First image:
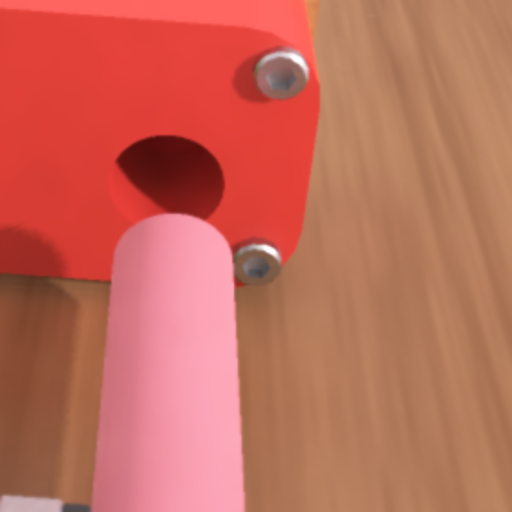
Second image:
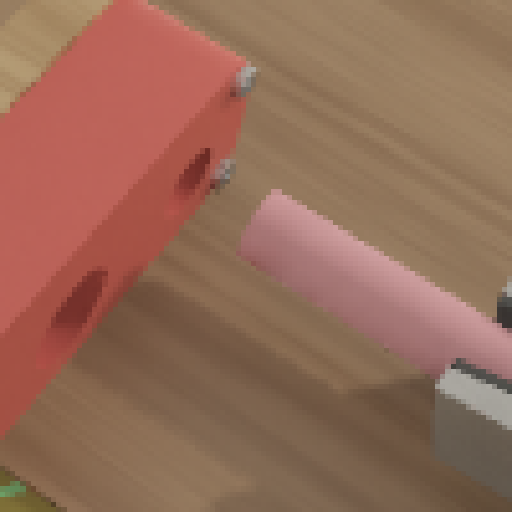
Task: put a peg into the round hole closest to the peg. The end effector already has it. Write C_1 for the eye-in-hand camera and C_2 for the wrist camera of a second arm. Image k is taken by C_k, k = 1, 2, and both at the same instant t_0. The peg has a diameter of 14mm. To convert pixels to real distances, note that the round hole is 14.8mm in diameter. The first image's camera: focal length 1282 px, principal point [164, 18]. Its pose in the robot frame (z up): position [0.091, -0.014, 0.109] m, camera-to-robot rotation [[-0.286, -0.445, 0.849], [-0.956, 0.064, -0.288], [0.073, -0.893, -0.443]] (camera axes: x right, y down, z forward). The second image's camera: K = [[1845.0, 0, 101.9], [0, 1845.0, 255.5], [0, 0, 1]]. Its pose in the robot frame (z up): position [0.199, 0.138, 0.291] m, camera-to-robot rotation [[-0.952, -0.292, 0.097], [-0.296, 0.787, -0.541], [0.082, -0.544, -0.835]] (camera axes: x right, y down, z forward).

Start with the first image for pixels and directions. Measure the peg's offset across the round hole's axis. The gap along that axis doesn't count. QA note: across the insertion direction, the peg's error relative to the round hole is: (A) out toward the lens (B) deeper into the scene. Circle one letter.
B
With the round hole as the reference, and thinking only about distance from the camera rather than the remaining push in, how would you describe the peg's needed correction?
Closer to the camera
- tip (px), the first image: [172, 263]
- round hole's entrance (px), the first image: [166, 184]
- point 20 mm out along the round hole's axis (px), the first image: [162, 283]
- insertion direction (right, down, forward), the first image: [0.02, -0.44, 0.90]
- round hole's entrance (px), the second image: [188, 182]
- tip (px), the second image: [257, 223]
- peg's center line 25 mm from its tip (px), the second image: [375, 295]
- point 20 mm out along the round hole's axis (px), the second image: [280, 239]
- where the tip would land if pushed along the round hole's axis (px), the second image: [191, 182]
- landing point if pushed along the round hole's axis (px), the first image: [174, 193]
